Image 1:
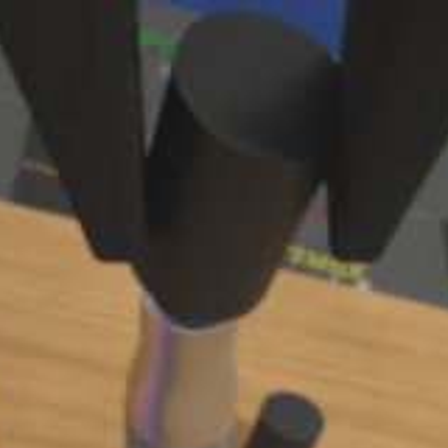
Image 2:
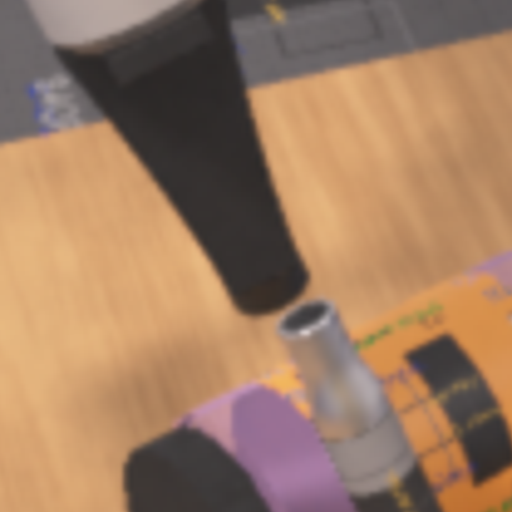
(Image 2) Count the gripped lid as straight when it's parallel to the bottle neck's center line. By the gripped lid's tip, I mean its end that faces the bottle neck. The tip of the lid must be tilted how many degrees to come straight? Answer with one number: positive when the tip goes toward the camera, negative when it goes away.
+10.6°

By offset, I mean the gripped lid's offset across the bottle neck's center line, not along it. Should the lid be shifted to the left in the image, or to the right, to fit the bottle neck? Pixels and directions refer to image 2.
It should be shifted to the right.

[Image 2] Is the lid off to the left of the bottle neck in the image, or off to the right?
It's off to the left.

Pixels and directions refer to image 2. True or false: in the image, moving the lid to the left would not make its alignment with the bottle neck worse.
False
